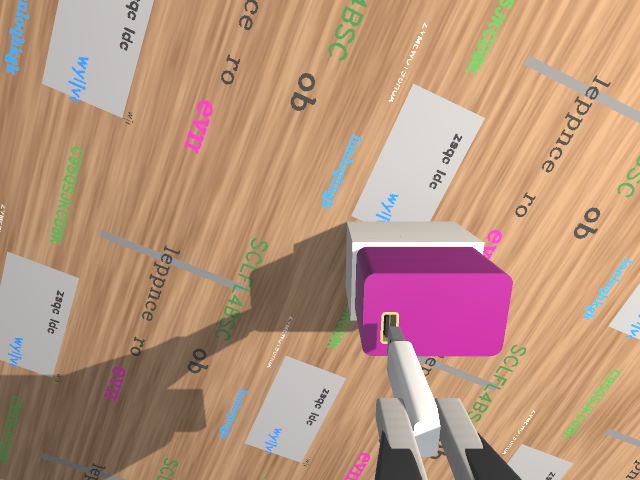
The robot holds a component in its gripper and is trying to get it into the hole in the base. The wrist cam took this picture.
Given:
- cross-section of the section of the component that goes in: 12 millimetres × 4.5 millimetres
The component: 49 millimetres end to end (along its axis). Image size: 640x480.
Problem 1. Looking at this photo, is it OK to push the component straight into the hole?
Yes. It's lined up and straight, so guide it straight in.
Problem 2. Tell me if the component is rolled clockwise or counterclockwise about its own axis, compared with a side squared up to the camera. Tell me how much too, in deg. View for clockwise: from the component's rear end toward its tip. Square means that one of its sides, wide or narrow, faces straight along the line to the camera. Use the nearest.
Clockwise, 19°
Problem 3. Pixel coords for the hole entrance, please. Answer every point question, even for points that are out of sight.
[389, 328]
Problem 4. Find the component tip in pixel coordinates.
[393, 339]
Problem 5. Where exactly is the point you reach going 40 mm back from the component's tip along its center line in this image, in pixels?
[418, 414]
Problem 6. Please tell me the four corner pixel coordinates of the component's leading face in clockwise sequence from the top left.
[388, 326], [400, 326], [398, 353], [386, 353]
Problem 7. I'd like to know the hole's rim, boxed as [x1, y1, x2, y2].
[382, 314, 396, 341]
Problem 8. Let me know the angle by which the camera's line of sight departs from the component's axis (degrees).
33°
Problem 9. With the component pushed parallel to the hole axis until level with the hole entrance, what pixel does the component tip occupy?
[389, 328]
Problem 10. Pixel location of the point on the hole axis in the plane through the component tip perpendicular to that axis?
[393, 339]
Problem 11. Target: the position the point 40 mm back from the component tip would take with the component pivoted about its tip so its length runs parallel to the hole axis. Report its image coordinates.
[418, 414]
